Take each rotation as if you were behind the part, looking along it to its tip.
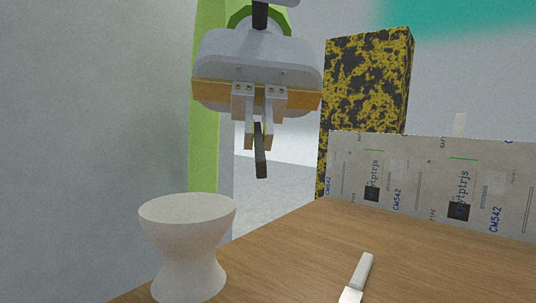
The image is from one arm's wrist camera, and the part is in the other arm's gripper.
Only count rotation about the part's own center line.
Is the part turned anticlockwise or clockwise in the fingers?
Clockwise
